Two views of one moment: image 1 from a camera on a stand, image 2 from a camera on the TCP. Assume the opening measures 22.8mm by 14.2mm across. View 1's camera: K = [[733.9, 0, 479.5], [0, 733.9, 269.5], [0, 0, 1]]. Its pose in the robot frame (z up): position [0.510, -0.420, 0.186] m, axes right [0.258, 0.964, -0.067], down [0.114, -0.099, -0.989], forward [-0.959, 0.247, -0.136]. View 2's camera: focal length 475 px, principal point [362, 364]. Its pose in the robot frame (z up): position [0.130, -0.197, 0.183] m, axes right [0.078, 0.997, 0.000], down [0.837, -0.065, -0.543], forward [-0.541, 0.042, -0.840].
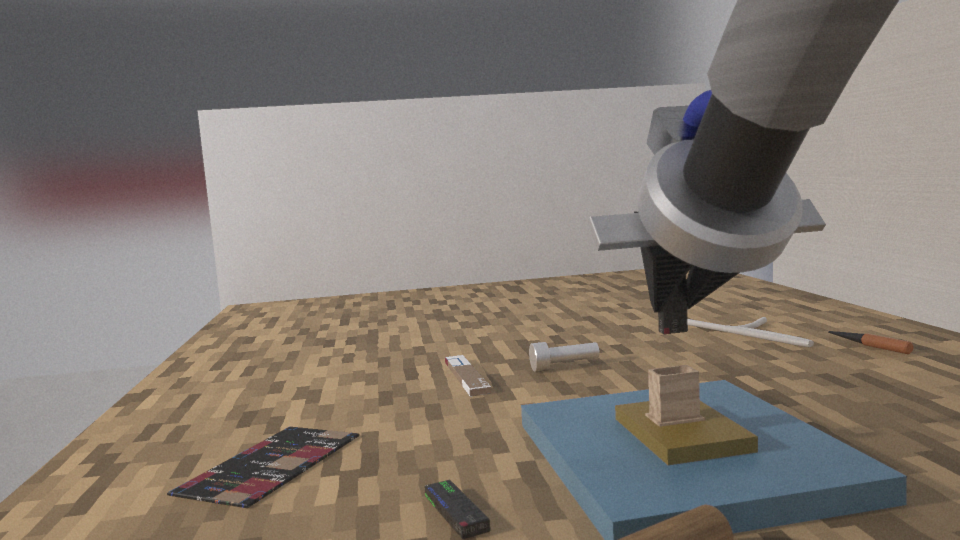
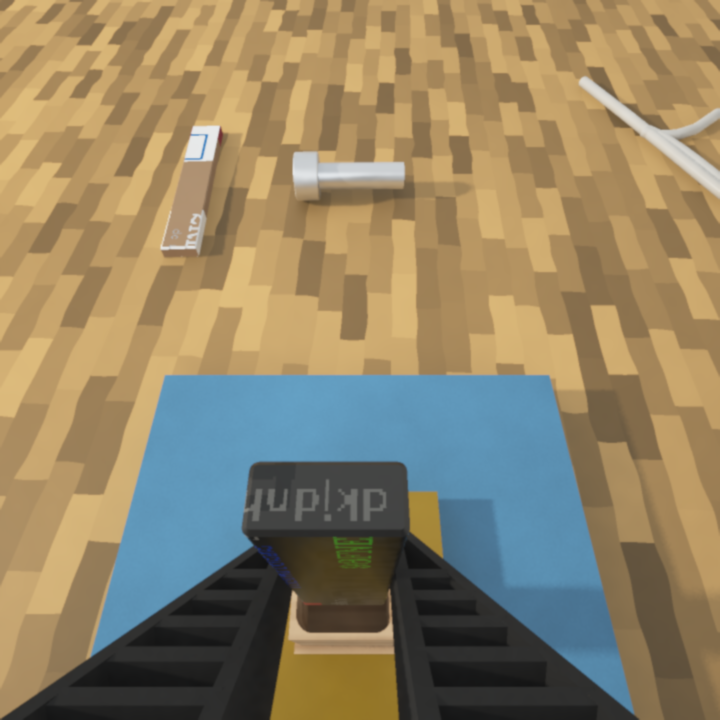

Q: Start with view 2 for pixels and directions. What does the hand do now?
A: It's lined up and straight, so push it straight in.
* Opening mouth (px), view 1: [673, 370]
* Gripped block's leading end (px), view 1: [673, 332]
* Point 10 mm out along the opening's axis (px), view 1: [672, 354]
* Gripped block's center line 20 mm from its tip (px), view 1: [672, 299]
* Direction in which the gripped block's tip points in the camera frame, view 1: [0.07, 0.99, 0.14]
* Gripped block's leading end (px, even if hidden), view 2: [344, 584]
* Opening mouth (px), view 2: [344, 599]
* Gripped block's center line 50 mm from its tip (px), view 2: [330, 515]
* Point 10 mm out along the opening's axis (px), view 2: [342, 593]
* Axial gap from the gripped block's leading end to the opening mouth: 24.0 mm
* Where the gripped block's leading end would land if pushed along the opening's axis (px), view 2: [347, 599]
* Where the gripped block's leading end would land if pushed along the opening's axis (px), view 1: [674, 370]
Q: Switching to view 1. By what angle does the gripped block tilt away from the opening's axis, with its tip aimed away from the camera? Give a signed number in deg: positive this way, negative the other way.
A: 0
